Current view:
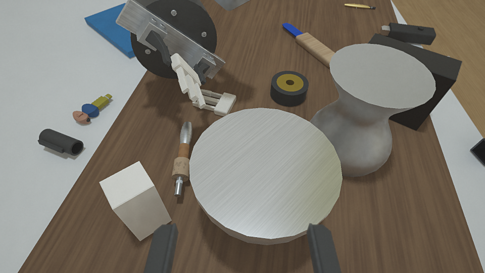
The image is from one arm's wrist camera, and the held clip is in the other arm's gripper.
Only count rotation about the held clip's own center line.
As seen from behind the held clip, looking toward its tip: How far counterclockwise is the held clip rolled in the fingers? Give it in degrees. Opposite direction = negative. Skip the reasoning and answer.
16
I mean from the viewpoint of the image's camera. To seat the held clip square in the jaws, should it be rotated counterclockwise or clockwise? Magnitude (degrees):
counterclockwise, 16 degrees
